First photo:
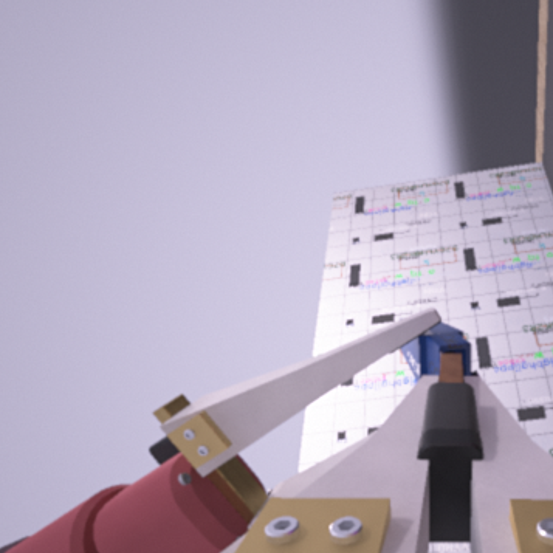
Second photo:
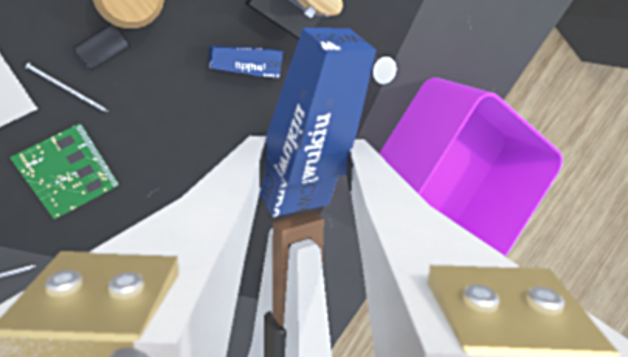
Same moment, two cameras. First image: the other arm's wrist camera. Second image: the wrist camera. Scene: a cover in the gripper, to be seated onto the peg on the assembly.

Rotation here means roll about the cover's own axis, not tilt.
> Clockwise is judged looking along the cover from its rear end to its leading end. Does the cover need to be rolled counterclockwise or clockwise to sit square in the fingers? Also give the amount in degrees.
Clockwise, 30°
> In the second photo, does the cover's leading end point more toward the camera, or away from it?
Away
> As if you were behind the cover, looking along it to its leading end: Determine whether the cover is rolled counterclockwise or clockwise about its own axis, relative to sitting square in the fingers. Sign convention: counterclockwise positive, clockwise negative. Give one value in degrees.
30
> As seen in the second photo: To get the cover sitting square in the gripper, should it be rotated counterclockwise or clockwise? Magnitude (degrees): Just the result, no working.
Clockwise, 30°
